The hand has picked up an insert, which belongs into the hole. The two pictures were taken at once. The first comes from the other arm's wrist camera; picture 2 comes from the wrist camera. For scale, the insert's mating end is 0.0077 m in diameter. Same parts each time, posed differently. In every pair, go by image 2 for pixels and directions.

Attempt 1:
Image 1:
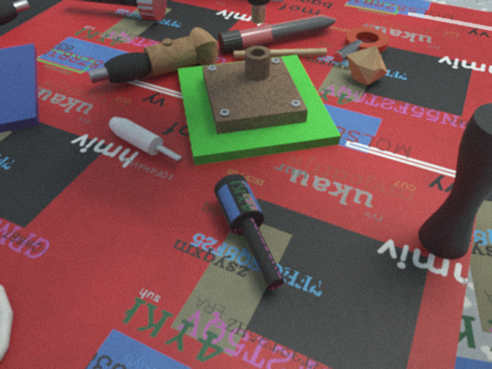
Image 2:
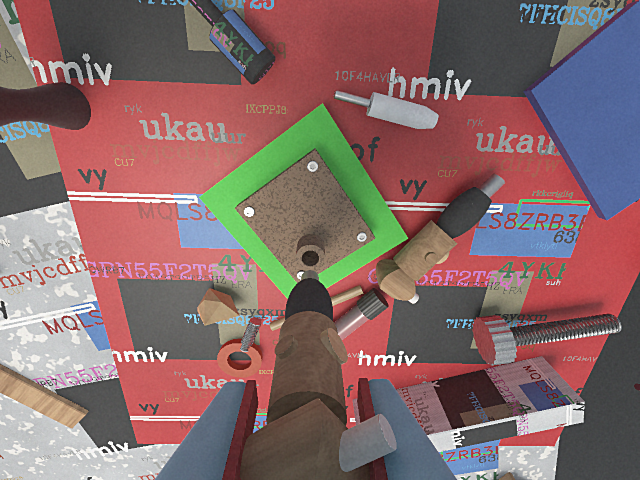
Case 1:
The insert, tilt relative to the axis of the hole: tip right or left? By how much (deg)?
0.0°
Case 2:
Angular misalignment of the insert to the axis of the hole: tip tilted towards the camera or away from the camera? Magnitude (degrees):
0.0°
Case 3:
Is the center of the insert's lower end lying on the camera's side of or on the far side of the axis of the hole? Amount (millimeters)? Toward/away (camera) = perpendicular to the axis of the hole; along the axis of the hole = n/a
0.0 mm
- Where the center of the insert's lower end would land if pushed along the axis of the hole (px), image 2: (310,258)

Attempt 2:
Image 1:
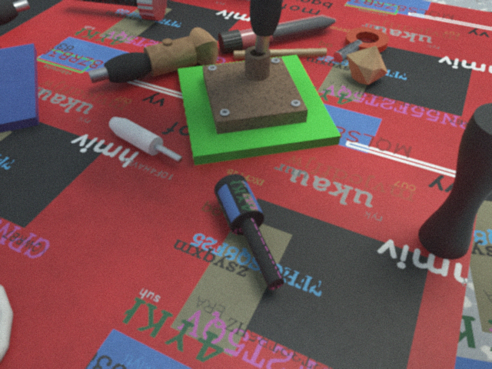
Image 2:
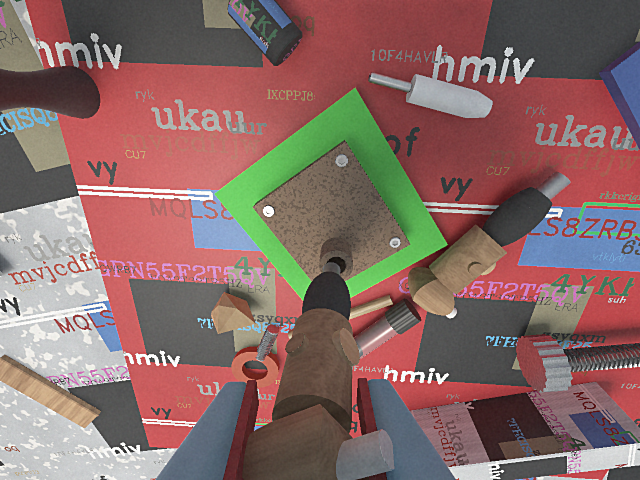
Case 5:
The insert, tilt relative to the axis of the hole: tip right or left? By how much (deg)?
Right, 3.2°
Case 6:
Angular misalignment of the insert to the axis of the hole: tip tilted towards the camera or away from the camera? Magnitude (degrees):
Towards, 3.0°
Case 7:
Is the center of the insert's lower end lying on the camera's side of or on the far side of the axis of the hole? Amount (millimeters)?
Far side, 0.9 mm
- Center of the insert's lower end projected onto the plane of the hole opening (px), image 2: (331,267)

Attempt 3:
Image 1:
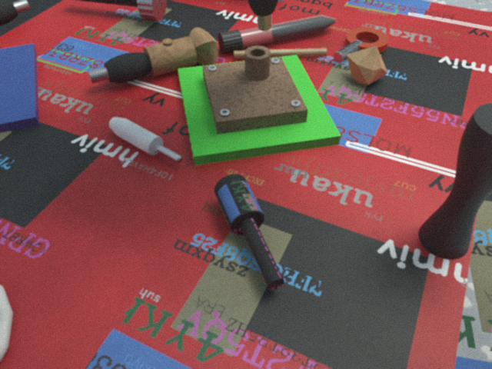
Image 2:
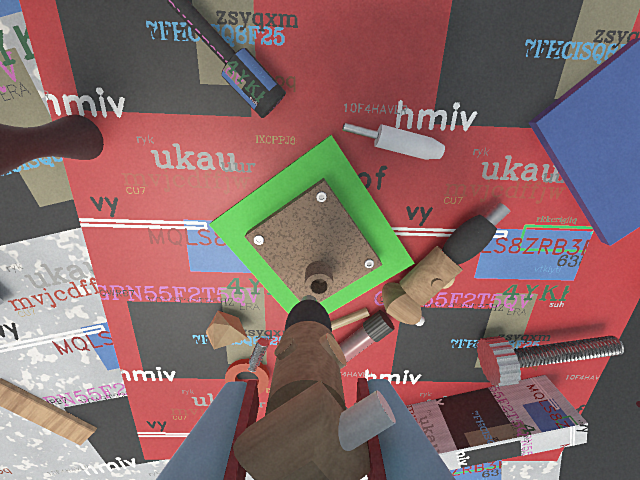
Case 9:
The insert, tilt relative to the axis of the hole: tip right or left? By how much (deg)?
Left, 0.4°
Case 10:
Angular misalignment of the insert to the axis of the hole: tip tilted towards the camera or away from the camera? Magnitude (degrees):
Away, 11.6°
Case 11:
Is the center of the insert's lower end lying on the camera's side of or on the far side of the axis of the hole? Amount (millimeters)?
Camera's side, 2.2 mm
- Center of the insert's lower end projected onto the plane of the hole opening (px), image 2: (309,282)
